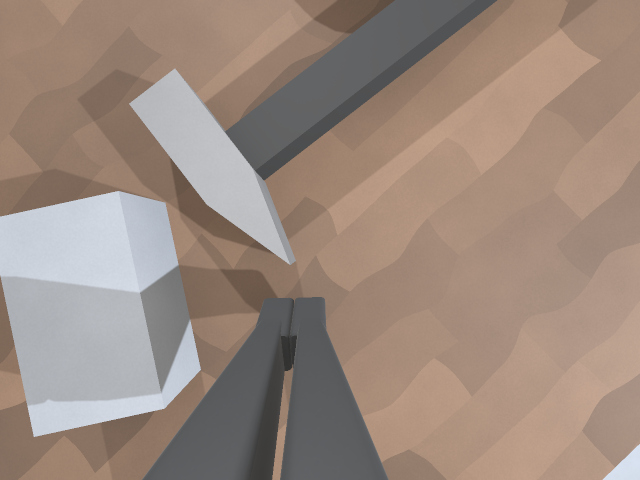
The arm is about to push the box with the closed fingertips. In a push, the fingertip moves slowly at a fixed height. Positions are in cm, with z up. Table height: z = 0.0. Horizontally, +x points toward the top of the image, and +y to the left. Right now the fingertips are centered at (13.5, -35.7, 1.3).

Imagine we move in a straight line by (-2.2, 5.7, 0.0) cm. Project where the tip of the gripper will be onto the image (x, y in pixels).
(145, 371)

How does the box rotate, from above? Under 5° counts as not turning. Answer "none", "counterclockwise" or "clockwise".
clockwise
